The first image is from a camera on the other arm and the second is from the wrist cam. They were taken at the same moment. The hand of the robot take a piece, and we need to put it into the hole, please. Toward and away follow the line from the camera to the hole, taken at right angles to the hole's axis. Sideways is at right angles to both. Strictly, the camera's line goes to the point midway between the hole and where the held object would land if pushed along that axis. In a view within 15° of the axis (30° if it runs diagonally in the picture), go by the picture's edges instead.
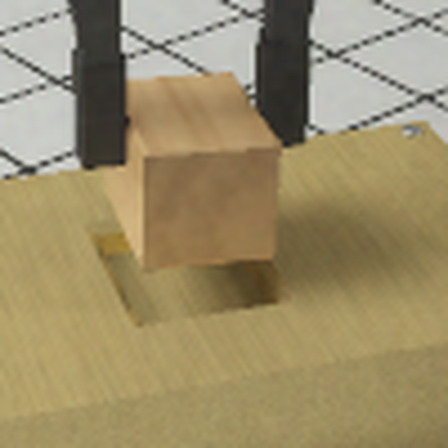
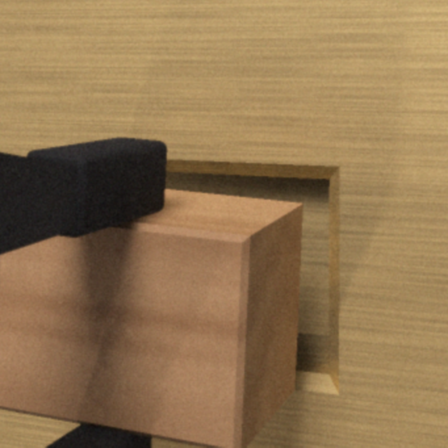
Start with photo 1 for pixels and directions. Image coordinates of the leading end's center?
(186, 225)
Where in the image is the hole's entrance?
(186, 260)
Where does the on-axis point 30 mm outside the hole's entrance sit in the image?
(187, 116)
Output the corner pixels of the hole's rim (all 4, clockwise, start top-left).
(94, 227), (225, 207), (283, 296), (142, 319)
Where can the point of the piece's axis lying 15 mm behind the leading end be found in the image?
(189, 152)
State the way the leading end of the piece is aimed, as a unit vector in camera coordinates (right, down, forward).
[-0.03, 0.82, 0.56]
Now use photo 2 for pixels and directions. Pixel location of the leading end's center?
(188, 280)
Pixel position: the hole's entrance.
(209, 270)
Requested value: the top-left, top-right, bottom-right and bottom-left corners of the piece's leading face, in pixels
(90, 185), (299, 207), (291, 382), (84, 348)
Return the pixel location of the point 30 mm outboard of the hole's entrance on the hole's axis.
(112, 317)
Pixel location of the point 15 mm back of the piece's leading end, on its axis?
(142, 309)
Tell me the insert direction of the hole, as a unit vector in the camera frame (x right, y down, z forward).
[0.36, 0.00, 0.93]
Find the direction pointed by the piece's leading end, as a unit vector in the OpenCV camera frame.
[0.33, -0.03, 0.94]
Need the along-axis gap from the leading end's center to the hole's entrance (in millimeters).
7.6
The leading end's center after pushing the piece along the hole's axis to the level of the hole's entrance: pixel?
(209, 270)
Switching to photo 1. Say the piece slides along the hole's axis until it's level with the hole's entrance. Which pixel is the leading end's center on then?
(186, 261)
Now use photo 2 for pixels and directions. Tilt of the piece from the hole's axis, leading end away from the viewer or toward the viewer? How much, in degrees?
1 degree away
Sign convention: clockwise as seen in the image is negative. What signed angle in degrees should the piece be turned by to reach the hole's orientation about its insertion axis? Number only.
3
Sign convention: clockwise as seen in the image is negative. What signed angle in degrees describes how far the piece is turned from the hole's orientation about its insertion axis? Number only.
-3
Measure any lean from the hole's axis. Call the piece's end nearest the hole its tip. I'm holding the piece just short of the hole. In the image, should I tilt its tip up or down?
Down
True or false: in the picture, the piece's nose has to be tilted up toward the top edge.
False
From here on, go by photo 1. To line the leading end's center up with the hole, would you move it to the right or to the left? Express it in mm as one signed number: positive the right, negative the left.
0.0
